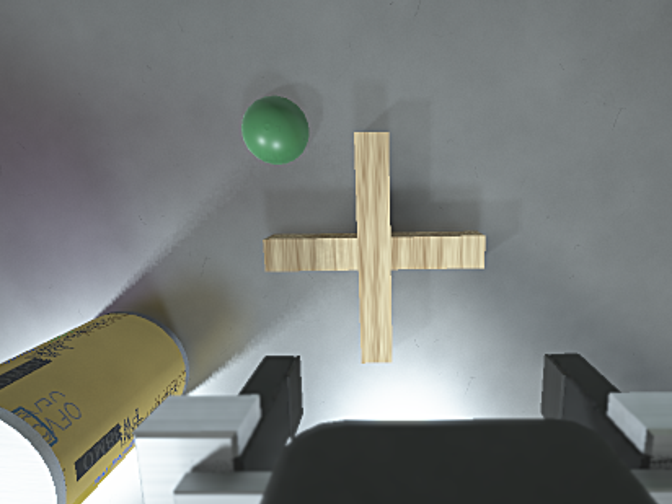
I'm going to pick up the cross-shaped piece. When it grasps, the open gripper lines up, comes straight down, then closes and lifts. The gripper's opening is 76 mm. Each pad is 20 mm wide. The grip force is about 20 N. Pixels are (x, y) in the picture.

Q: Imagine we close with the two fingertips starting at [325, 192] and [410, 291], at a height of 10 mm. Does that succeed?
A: Yes
